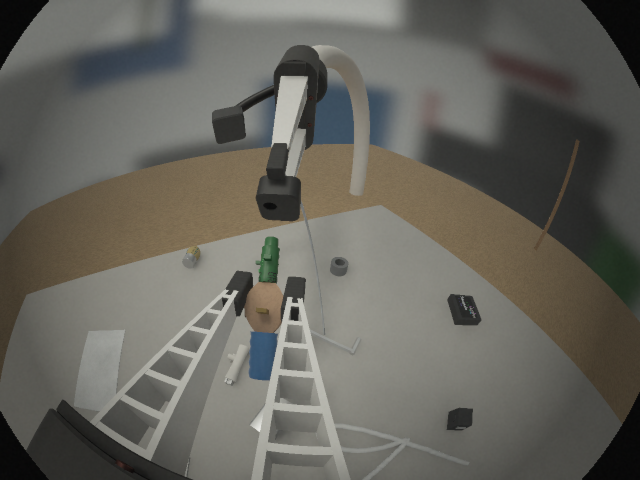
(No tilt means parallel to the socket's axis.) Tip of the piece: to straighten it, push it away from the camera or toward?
Toward

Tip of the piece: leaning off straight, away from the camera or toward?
Away

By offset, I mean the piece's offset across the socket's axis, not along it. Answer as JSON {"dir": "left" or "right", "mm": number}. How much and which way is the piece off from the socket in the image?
{"dir": "right", "mm": 4}

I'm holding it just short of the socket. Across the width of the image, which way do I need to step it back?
To the left.

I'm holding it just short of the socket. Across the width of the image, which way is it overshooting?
To the right.
